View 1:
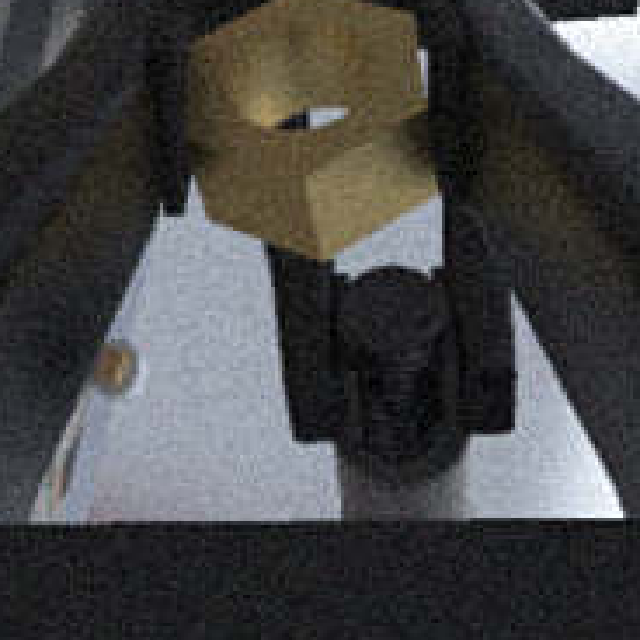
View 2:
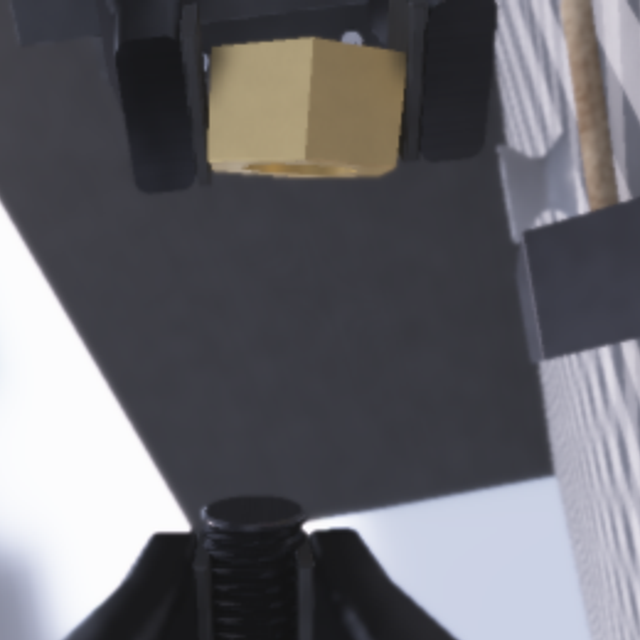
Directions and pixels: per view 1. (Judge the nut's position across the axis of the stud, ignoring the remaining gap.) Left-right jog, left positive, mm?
-7.6 mm

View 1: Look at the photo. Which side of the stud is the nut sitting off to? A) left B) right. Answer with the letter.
A

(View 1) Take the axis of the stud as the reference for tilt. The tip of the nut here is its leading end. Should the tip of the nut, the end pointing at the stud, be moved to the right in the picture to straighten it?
No

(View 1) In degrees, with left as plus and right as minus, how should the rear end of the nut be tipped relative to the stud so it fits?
-4°

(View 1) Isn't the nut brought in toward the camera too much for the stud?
Yes
